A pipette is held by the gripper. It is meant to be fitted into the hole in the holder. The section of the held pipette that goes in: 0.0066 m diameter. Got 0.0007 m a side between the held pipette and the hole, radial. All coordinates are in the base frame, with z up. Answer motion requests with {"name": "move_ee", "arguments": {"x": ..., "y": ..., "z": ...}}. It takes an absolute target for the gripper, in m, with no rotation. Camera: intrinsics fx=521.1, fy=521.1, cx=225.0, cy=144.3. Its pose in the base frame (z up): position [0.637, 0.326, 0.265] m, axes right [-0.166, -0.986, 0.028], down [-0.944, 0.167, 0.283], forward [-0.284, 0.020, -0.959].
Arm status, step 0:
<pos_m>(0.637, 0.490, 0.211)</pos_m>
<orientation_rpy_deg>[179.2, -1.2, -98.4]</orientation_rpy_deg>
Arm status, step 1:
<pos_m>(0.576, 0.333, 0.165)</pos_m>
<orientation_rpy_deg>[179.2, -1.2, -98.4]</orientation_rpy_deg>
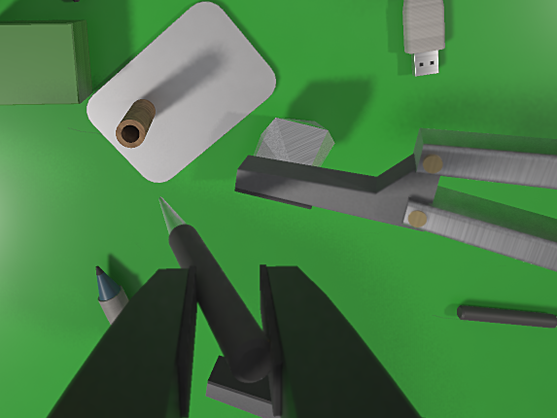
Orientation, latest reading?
[179.2, -1.2, -98.4]
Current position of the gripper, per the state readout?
(0.576, 0.333, 0.165)
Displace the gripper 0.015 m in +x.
{"name": "move_ee", "arguments": {"x": 0.591, "y": 0.333, "z": 0.165}}
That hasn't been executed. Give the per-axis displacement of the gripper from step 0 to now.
(-0.061, -0.157, -0.046)
